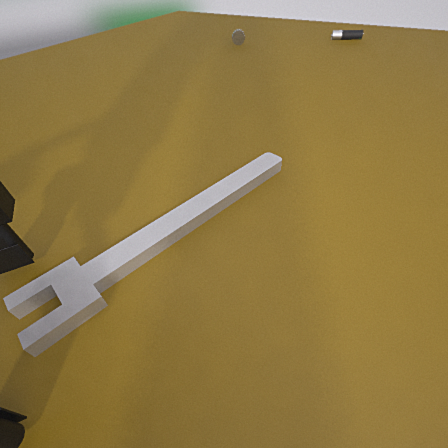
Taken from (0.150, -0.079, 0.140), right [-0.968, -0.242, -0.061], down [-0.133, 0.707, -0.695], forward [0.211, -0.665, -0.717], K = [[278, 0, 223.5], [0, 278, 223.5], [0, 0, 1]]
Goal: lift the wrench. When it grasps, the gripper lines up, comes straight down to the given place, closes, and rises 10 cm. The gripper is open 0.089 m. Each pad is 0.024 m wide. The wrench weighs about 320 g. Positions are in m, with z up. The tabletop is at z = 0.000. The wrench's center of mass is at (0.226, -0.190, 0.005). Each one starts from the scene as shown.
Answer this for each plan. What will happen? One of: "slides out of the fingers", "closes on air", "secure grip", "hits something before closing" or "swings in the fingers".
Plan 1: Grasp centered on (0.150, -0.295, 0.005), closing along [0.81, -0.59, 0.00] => closes on air
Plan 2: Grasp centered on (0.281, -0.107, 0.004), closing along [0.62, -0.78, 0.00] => swings in the fingers
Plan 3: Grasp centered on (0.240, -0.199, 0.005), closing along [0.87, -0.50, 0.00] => secure grip
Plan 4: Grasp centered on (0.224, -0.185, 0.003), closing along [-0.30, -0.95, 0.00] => hits something before closing
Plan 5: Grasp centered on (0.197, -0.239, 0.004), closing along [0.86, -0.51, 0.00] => secure grip
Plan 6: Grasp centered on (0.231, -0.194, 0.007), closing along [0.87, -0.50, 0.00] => secure grip
